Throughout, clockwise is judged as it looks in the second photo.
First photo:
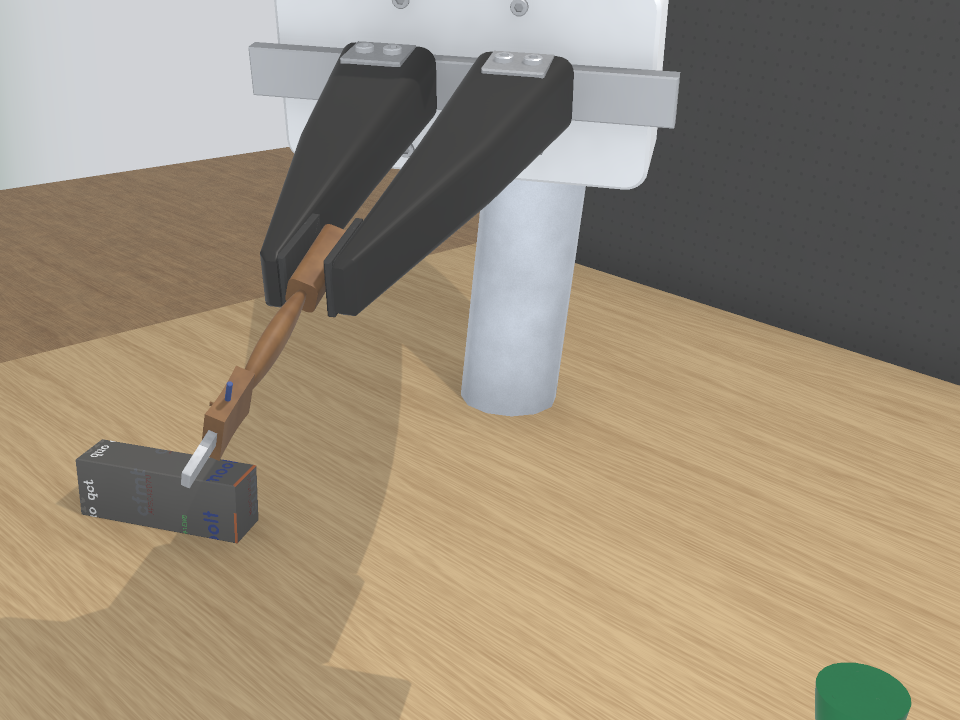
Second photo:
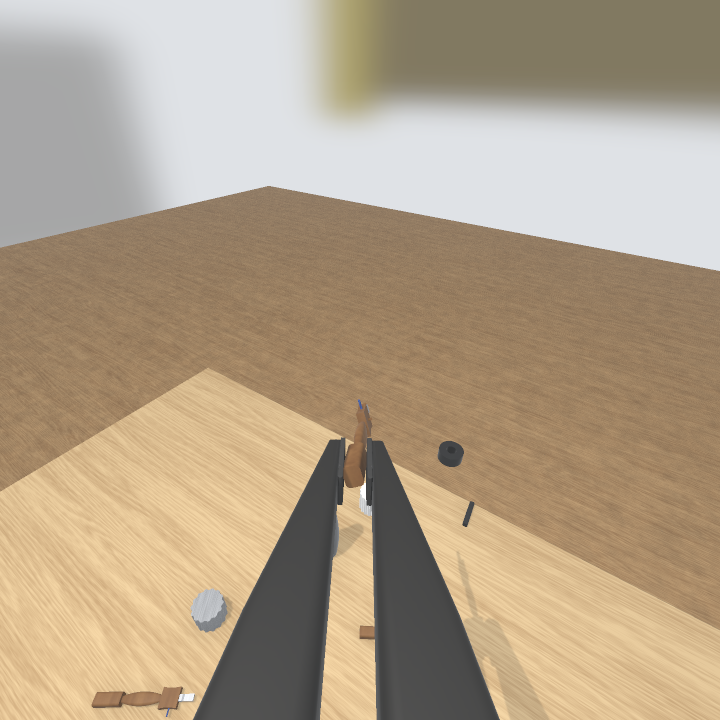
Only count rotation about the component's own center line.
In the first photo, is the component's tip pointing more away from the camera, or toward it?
Toward

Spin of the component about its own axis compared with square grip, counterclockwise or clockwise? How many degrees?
Counterclockwise, 17.6°
